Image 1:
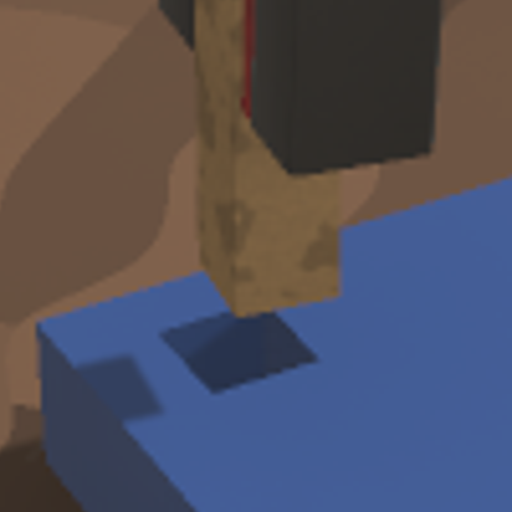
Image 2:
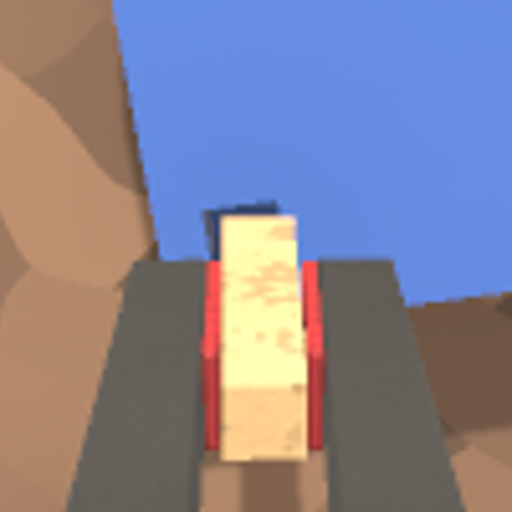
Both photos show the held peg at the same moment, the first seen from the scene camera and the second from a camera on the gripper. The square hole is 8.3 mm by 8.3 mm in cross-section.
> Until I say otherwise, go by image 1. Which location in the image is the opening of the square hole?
[238, 346]

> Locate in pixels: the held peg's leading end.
[268, 279]

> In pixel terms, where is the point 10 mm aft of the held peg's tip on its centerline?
[267, 152]

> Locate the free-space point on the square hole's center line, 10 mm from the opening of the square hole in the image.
[234, 223]

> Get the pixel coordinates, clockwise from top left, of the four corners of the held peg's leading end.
[198, 262], [299, 242], [339, 297], [236, 318]

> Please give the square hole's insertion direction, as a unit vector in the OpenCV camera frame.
[0.09, 0.87, 0.48]

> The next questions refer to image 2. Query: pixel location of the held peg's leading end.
[259, 249]

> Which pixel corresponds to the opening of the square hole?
[244, 239]

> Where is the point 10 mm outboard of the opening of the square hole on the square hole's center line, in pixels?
[246, 282]

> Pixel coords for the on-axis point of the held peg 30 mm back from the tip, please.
[264, 395]

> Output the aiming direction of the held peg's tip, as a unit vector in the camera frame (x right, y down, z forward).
[-0.01, -0.38, 0.93]

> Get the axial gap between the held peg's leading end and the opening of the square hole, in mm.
6 mm

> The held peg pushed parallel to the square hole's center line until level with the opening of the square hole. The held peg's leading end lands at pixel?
[258, 224]

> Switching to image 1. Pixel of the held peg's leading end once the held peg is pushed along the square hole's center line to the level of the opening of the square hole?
[270, 352]

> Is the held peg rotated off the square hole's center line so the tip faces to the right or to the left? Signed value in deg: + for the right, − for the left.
-1

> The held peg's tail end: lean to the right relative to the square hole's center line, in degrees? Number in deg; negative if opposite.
1

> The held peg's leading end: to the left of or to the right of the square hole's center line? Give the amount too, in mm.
right, 2 mm

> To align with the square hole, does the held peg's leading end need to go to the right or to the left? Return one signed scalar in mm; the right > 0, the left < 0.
-2

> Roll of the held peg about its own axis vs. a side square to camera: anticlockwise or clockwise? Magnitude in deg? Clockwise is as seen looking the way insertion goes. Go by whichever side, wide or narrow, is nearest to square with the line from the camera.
anticlockwise, 21 degrees
